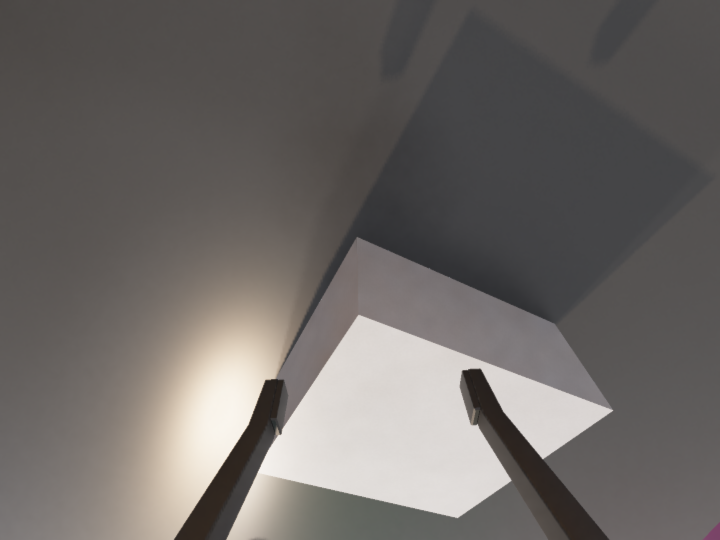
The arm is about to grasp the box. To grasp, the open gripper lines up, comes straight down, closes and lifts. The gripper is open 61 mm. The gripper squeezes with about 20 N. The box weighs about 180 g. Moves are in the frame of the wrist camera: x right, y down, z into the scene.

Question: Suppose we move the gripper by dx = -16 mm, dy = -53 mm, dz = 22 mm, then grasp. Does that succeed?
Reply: No

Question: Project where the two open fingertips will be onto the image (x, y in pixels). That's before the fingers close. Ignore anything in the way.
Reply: (258, 241) and (407, 232)

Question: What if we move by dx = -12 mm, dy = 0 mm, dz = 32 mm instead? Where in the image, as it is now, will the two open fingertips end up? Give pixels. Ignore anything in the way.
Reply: (274, 363) and (412, 356)

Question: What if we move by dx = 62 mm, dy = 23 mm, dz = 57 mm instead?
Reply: (431, 397) and (552, 390)
